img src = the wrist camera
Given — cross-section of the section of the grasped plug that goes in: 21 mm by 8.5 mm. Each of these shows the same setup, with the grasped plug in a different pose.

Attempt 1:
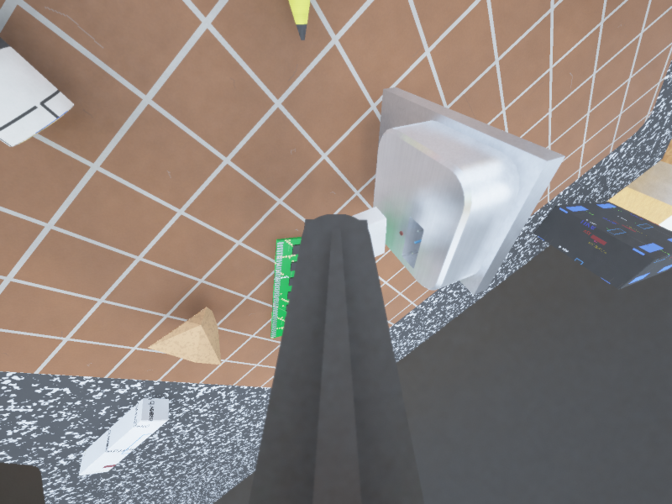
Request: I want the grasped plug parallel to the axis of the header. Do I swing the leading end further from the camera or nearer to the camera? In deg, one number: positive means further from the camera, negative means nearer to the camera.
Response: 5
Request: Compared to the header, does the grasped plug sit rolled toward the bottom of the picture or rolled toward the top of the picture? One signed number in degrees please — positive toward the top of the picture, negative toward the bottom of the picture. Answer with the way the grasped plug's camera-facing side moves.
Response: -4
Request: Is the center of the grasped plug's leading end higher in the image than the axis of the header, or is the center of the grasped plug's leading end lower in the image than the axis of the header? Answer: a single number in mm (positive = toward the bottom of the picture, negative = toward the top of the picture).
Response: -9.0
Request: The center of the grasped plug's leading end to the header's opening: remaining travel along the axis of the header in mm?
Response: 7.7 mm

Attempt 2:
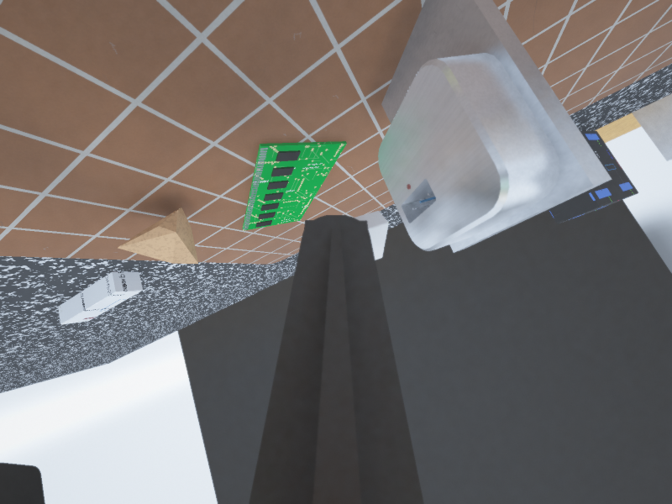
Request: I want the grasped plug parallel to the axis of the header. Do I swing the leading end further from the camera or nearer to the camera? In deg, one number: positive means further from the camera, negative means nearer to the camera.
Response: 1
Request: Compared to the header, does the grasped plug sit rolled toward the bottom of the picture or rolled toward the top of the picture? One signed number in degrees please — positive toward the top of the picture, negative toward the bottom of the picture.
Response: 27
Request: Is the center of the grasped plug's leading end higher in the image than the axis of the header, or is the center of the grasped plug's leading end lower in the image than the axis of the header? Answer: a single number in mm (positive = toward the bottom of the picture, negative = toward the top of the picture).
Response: 8.1
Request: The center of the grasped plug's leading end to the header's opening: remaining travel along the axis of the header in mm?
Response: 11.6 mm

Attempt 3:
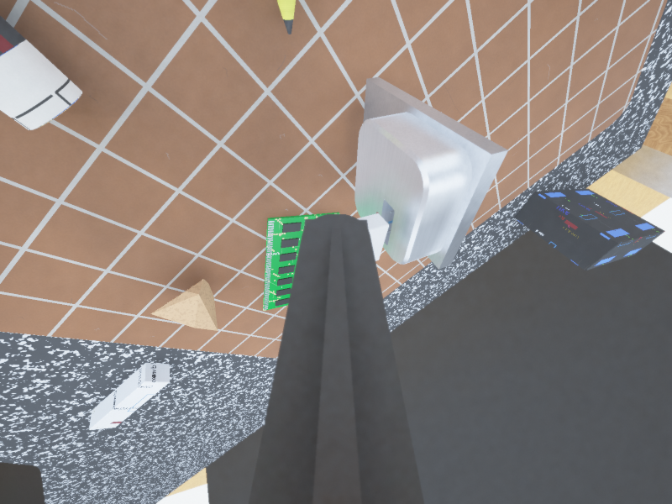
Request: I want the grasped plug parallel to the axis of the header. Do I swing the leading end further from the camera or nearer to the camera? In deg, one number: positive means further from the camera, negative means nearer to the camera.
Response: -6
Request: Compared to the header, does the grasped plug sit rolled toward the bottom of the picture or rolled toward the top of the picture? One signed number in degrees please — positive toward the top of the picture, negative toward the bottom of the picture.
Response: 0
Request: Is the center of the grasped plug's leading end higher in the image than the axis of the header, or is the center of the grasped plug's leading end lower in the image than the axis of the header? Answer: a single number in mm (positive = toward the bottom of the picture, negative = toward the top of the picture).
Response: 5.0
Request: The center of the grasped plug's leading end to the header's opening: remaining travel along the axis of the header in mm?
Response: 7.2 mm

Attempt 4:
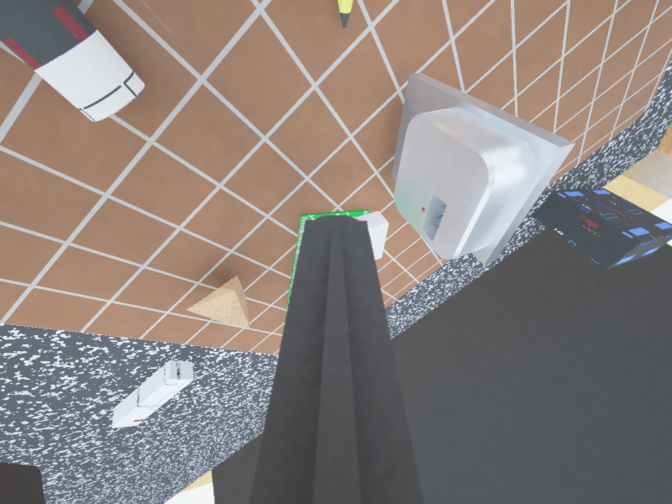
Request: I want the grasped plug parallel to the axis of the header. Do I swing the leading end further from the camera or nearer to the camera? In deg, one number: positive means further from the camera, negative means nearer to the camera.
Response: 0
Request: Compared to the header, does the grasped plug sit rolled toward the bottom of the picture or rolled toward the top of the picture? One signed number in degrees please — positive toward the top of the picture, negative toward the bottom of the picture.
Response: 0
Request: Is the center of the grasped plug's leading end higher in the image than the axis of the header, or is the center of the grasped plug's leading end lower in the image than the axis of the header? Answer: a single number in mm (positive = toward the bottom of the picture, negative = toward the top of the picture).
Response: 0.0
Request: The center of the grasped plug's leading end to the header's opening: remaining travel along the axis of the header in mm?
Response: 27.4 mm

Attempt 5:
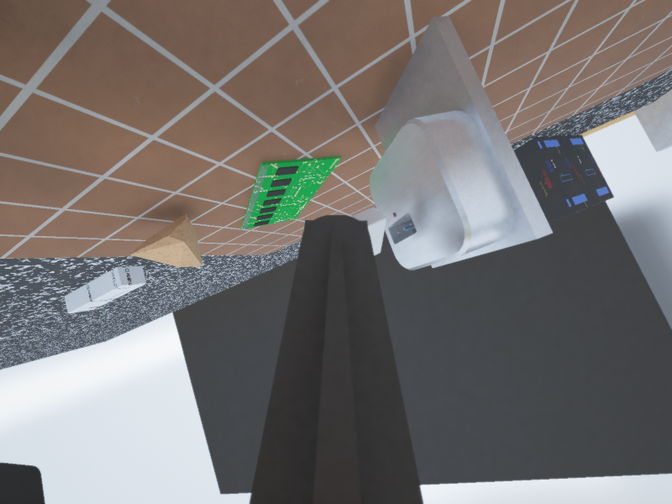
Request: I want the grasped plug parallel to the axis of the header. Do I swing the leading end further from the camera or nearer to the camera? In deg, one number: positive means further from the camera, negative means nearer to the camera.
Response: -5
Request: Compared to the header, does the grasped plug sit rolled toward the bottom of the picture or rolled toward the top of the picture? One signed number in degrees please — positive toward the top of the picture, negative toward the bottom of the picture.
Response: 32
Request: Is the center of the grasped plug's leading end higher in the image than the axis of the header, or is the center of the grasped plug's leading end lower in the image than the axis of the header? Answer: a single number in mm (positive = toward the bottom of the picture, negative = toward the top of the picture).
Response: -2.7
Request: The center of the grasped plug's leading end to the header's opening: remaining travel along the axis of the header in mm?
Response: 10.8 mm

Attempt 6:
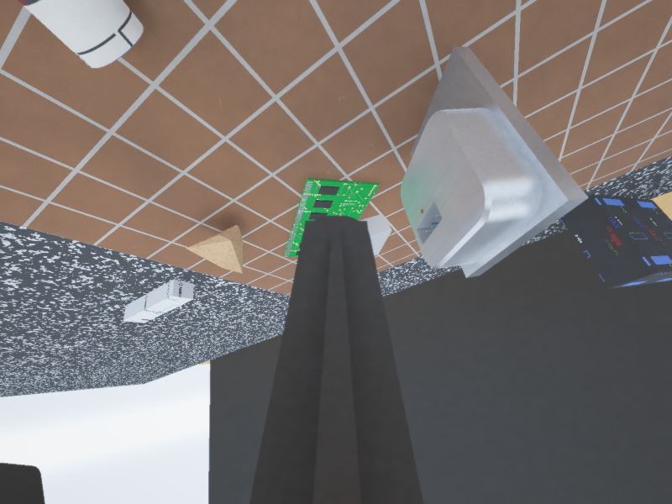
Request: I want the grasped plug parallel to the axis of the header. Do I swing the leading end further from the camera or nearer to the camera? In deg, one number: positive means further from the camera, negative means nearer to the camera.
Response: -7
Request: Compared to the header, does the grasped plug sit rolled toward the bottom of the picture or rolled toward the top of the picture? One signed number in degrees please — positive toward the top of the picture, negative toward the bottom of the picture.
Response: -1
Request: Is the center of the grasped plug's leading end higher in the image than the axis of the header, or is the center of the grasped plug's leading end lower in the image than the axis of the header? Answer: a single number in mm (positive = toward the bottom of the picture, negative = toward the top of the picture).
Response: 1.9
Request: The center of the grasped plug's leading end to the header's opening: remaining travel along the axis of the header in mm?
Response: 22.9 mm

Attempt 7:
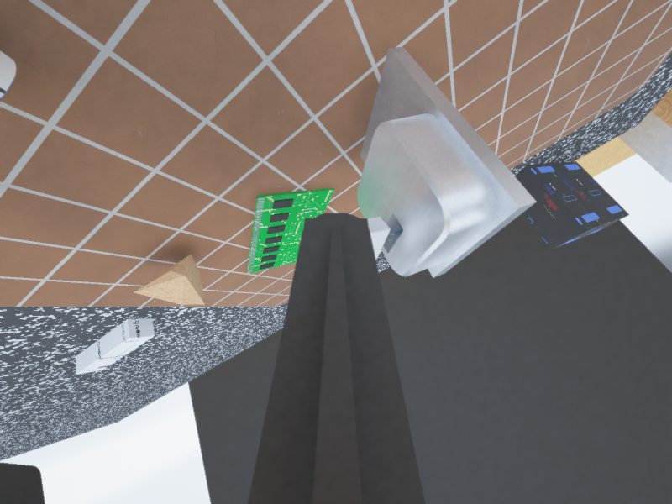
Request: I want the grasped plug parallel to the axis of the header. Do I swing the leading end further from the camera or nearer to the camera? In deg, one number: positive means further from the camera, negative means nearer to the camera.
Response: -11
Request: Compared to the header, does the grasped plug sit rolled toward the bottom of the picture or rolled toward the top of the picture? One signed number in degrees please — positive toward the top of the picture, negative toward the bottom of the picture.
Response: 14
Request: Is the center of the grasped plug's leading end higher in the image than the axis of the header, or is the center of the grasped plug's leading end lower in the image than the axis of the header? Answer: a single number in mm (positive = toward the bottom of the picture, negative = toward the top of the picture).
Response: 0.7
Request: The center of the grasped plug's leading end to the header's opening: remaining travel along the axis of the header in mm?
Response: 5.8 mm

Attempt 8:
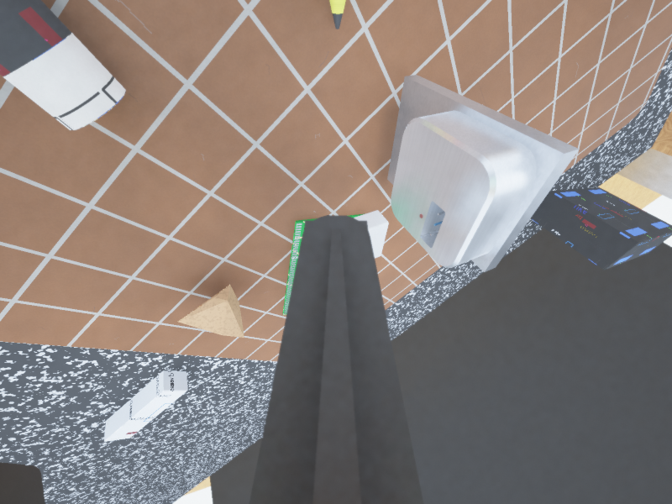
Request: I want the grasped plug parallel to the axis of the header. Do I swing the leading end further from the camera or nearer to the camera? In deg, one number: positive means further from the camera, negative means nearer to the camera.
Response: -1
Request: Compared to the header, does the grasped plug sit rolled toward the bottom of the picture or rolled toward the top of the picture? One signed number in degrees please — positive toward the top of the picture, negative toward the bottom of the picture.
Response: -2
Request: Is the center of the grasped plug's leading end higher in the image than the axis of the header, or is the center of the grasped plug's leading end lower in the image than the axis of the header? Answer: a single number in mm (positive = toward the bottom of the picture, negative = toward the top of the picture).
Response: -3.8
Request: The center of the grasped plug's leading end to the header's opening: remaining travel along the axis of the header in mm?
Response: 23.2 mm
